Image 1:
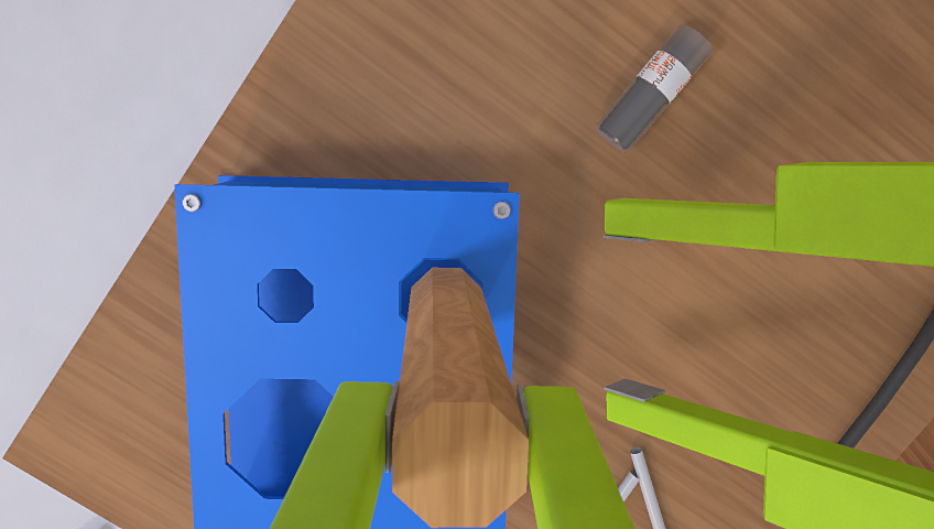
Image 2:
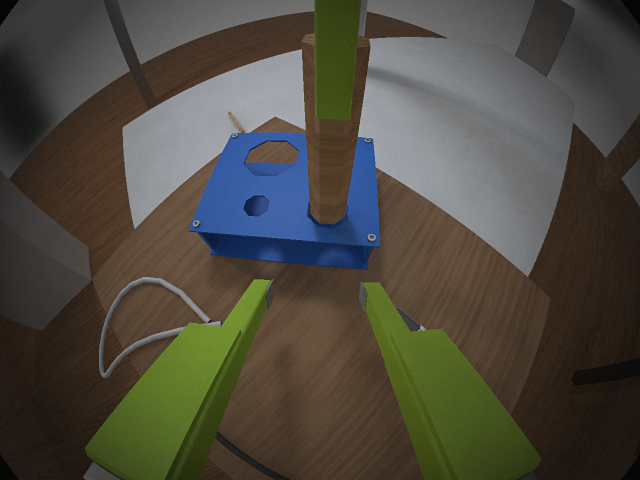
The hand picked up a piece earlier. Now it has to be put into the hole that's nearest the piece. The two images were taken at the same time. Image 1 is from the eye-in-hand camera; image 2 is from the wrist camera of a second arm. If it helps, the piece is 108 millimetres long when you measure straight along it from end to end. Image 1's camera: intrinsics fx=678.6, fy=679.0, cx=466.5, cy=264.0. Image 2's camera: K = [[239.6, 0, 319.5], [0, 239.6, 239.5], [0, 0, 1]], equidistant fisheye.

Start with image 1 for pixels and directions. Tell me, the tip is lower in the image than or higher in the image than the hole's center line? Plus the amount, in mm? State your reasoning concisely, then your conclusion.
Tip at (446, 301), hole at (440, 299)
Gap along the axis ≈ 4.1 mm
Pushed straight in, it lands at (446, 298)
Its miss has a component of 0.5 px toward the top of the picture
Scale that way ≈ 2.96 px/mm
Offset = 0.5 / 2.96 = 0.2 mm
So: Higher, 0.2 mm

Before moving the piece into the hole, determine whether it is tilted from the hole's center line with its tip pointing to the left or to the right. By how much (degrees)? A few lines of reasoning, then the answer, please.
Tip at (446, 301)
50 mm back along its center line: (450, 352)
If it were straight, that would be at (445, 352)
The difference has a component of 5.5 px to the right
At about 4.0 px/mm, that's 5.5 / 4.0 = 1.4 mm
Its back end leans asin(1.4 / 50) = 2° that way, so its tip points to the left
So: Left, 2 degrees
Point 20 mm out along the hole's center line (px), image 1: (439, 315)
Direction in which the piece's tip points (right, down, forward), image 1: [-0.05, -0.20, 0.98]
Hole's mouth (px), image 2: (327, 210)
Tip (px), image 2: (327, 209)
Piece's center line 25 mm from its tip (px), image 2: (329, 185)
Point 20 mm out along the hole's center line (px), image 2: (328, 191)
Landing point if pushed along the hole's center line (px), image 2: (327, 212)
